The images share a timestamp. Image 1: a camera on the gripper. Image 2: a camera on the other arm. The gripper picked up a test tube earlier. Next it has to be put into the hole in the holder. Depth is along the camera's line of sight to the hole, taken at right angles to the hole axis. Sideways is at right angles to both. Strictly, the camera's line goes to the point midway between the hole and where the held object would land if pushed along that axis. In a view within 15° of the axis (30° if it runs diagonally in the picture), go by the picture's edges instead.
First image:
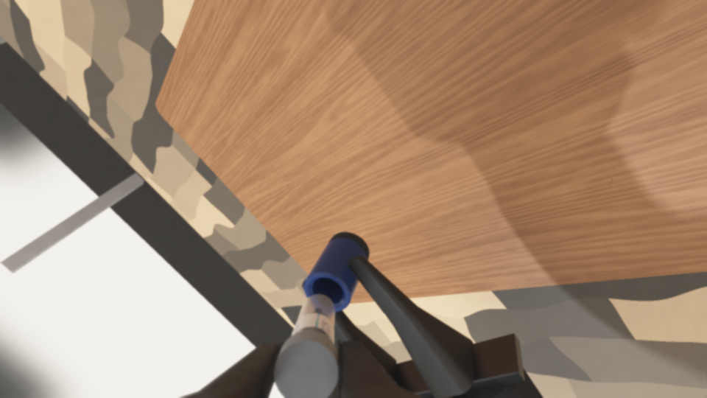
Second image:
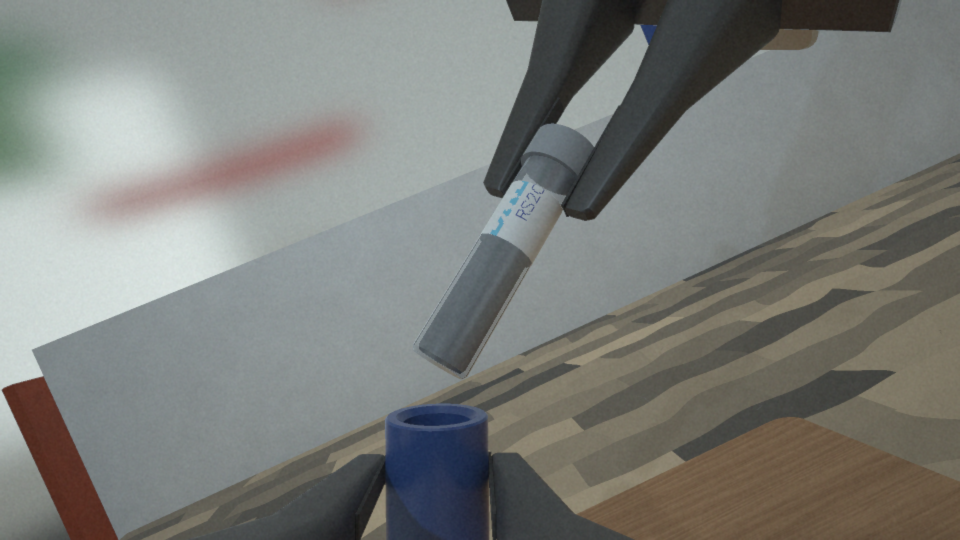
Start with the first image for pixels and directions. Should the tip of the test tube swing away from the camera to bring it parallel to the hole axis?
no
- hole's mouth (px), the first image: (326, 293)
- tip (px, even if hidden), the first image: (318, 310)
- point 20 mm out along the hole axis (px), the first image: (308, 328)
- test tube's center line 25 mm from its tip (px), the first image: (314, 330)
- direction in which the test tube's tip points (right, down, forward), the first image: [-0.04, 0.03, 1.00]
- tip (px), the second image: (437, 364)
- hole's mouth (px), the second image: (437, 414)
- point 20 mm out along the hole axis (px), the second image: (436, 317)
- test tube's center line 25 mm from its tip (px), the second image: (497, 264)
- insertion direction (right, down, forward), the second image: [0.01, 1.00, -0.03]
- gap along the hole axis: 10.2 mm
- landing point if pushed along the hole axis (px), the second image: (437, 415)
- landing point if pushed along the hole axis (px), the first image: (327, 293)
